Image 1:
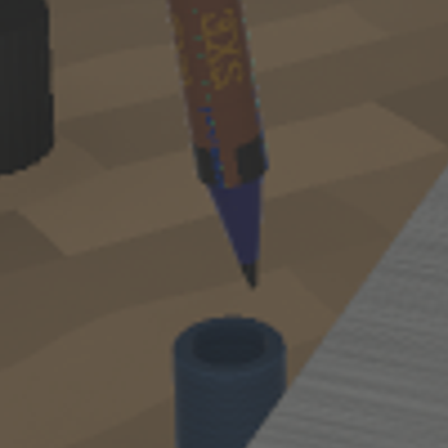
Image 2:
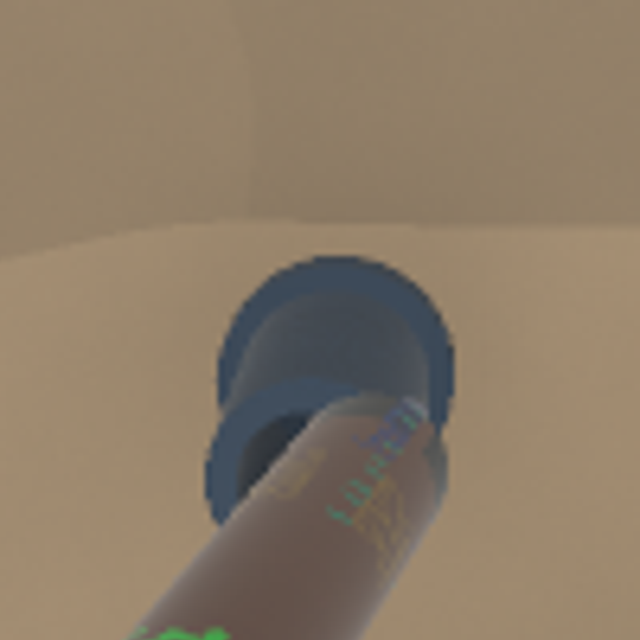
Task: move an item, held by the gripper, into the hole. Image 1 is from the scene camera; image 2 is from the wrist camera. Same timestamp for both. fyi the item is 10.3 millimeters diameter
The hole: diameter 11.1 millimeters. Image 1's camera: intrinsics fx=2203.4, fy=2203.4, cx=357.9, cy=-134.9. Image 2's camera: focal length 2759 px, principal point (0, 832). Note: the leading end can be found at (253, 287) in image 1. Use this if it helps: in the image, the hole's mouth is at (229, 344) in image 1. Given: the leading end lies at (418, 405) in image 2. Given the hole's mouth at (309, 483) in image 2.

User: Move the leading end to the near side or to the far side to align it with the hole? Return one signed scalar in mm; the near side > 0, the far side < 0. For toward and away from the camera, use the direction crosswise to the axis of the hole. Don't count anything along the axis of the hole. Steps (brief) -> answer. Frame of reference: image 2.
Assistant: Image 2: leading end at (418, 405), hole at (309, 483)
Image 1: leading end at (253, 287), hole at (229, 344)
Let g be the gap along the axis, d the offset away from image 2's camera, and s the offset to the right in image 2
s ≈ 6.7 mm
In image 2 it looks -7.1 mm out along the axis: 0.3 g + 0.95 d - 0.05 s = -7.1
In image 1 it looks 7.9 mm out along the axis: 0.85 g - 0.49 d + 0.17 s = 7.9
Solving: g = 3.3 mm, d = -8.1 mm
Final answer: -8.1
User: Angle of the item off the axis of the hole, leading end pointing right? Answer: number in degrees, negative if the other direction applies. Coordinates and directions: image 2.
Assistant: 7
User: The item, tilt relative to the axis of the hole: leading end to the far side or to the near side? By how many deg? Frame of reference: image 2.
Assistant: Far side, 1°
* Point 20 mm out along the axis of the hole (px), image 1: (226, 216)
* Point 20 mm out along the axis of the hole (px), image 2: (287, 571)
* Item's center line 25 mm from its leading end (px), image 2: (355, 493)
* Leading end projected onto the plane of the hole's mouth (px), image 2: (420, 393)
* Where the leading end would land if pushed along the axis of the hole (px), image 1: (253, 306)
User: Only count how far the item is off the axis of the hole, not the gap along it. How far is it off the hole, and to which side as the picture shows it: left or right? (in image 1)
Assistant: 3.6 mm to the right
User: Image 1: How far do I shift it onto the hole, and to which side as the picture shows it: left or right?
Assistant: 3.6 mm to the left
